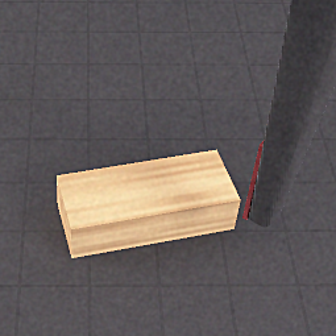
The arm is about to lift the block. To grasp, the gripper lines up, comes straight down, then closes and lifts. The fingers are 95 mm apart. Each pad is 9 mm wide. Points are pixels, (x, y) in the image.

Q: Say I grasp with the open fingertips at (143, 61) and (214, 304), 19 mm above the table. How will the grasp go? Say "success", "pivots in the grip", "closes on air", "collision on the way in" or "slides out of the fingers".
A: closes on air
